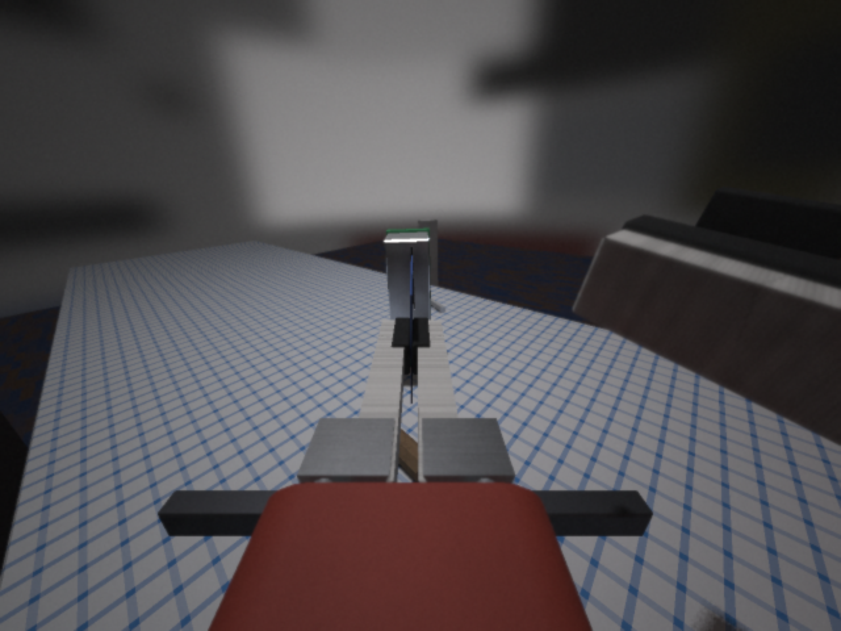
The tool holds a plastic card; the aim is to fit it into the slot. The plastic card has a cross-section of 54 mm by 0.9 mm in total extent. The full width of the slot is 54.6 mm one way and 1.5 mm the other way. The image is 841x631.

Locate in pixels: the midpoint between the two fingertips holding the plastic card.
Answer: [411, 330]
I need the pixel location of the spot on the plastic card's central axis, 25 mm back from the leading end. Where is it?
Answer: [411, 305]
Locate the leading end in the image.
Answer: [412, 293]
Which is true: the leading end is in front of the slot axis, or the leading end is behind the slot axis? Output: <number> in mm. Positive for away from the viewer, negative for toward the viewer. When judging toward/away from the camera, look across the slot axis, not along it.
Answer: -2.1
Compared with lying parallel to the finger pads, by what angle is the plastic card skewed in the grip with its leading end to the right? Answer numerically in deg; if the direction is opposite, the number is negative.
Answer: -1
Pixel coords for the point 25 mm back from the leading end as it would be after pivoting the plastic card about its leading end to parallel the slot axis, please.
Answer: [411, 306]
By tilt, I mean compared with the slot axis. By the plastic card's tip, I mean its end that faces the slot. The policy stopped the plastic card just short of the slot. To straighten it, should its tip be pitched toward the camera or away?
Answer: Its tip should be pitched toward the camera.
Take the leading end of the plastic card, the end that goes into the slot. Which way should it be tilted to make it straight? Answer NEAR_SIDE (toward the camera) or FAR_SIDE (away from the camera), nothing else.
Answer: NEAR_SIDE
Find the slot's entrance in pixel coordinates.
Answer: [412, 279]
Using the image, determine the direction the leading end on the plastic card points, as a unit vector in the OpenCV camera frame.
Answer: [-0.01, -0.34, 0.94]
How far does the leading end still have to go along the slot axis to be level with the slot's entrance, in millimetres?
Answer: Can't tell exactly from this far: roughly 29 to 55 mm. A closer look would settle it.
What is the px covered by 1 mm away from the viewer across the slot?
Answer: 1.1
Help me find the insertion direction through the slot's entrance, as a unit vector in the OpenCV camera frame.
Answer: [0.00, -0.38, 0.93]
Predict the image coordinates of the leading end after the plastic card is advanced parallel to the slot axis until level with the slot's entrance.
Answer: [412, 277]
